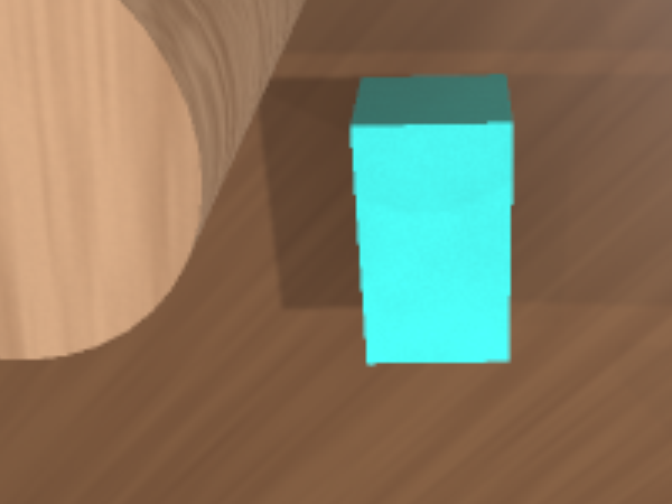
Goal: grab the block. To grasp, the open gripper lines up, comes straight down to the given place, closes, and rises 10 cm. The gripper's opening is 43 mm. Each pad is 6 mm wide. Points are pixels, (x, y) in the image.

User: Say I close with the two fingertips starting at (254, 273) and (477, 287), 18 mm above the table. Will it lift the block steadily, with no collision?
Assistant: No
